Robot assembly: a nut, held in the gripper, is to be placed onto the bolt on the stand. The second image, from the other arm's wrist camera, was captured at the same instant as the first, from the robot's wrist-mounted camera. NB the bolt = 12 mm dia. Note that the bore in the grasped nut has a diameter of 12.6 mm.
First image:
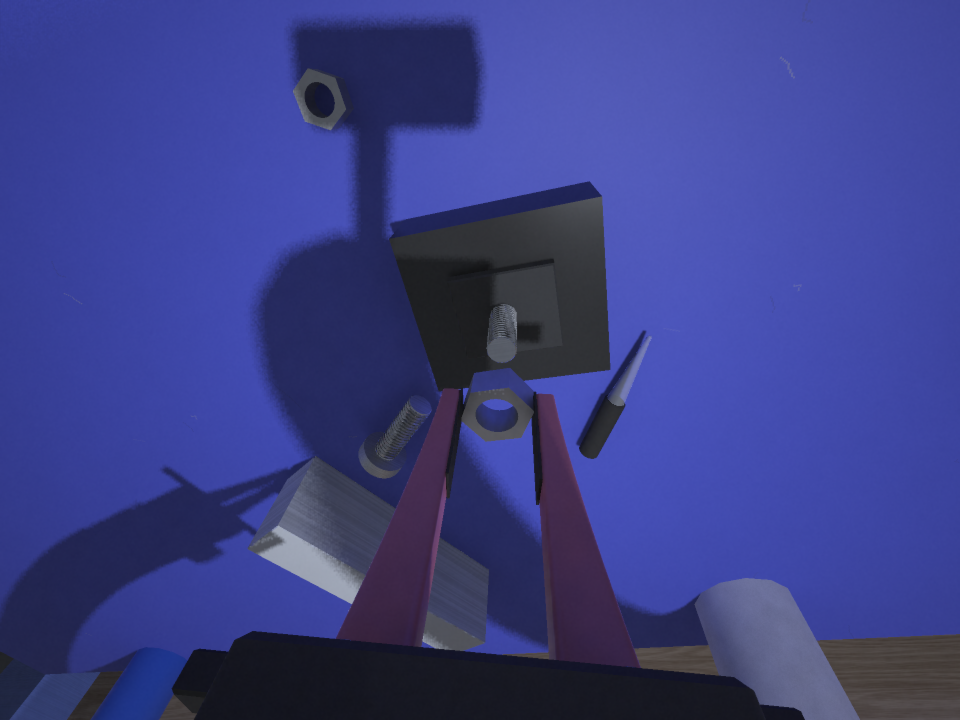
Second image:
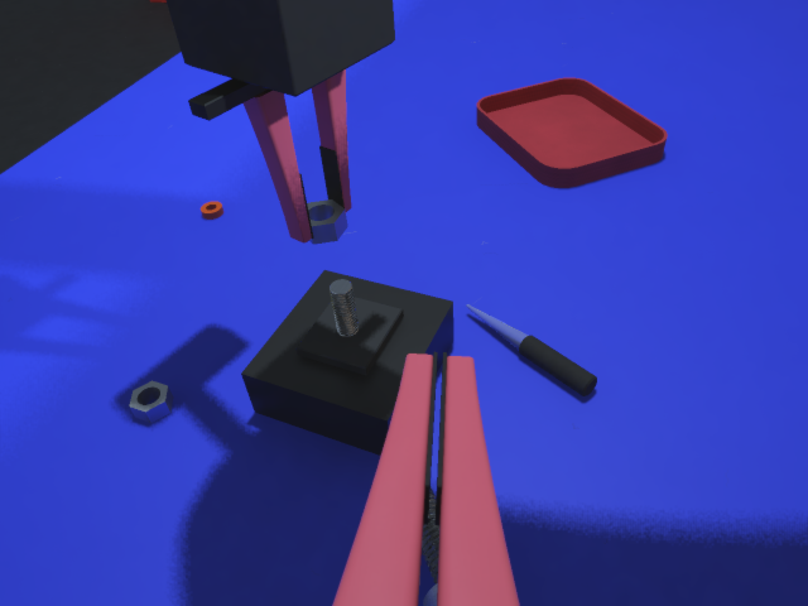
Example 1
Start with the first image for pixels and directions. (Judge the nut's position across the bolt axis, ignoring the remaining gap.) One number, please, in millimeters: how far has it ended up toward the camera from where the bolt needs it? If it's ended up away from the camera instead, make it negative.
+4 mm

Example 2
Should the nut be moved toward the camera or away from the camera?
away from the camera

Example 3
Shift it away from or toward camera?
Away
